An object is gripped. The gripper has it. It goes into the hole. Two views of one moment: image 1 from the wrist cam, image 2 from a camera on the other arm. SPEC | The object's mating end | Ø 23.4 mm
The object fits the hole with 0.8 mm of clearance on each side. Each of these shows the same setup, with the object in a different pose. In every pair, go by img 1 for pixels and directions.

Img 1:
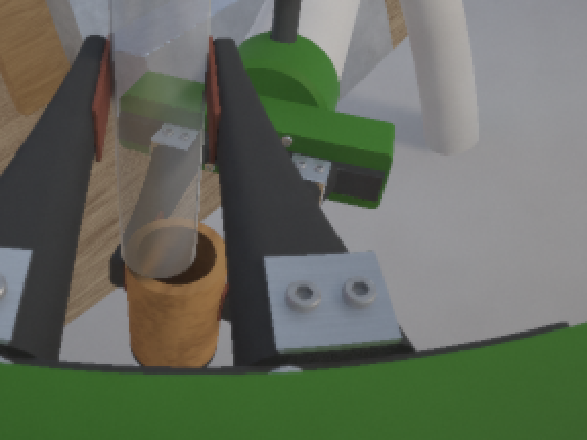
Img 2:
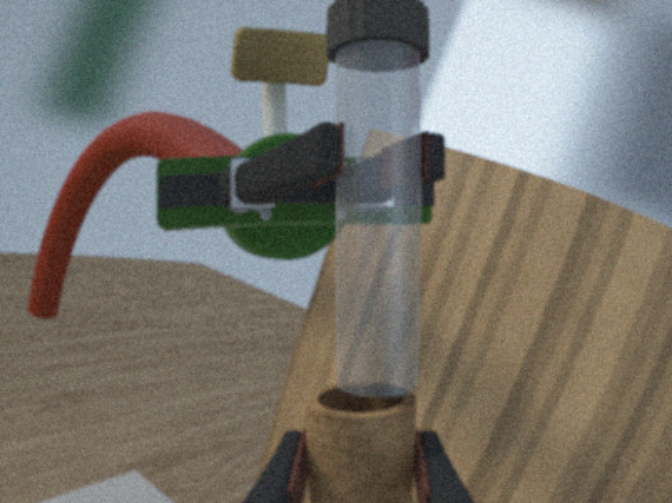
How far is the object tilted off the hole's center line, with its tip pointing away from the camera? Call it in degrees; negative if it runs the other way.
0.1
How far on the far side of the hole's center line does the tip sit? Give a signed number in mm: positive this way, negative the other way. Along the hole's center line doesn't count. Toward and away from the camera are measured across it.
-1
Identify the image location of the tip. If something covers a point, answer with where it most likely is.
(158, 251)

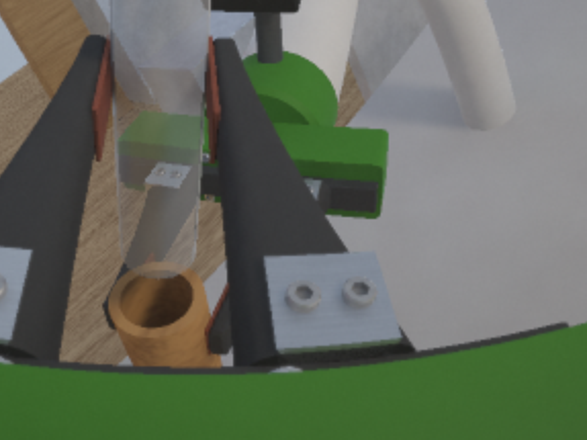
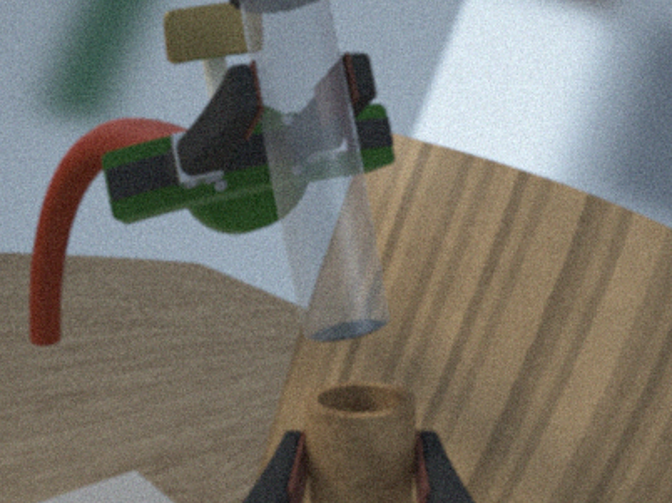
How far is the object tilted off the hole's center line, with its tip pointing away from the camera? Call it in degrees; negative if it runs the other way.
3.3
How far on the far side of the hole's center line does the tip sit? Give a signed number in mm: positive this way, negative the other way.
2
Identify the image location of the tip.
(158, 251)
